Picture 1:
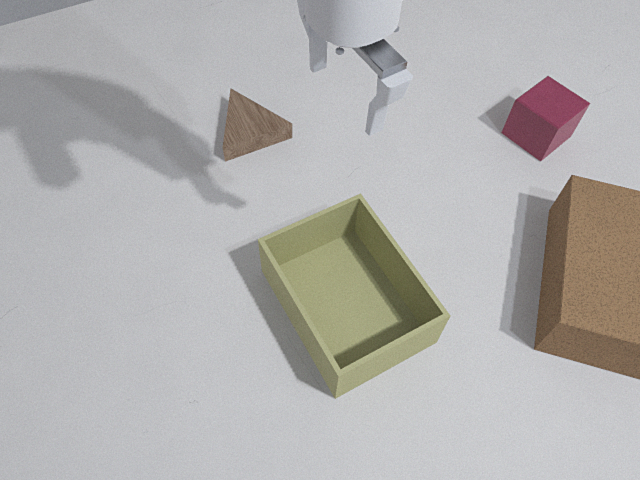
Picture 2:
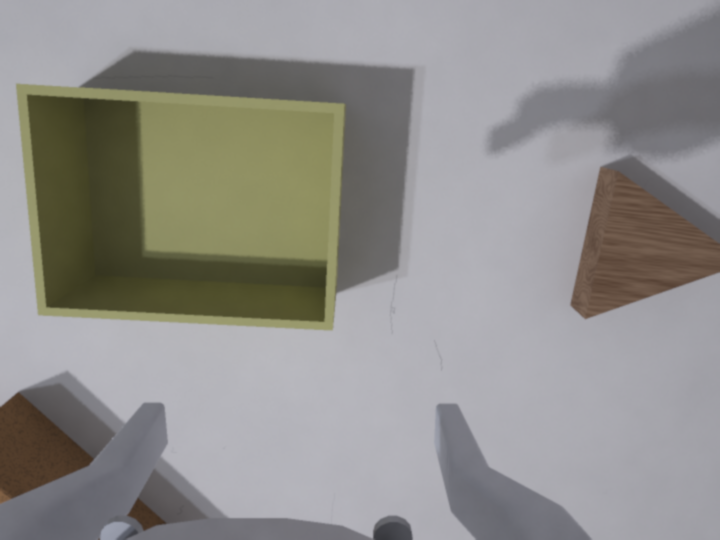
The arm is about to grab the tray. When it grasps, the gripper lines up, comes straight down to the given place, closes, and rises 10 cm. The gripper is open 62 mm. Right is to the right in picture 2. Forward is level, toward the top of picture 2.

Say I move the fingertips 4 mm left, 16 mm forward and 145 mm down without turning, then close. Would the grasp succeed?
Yes.
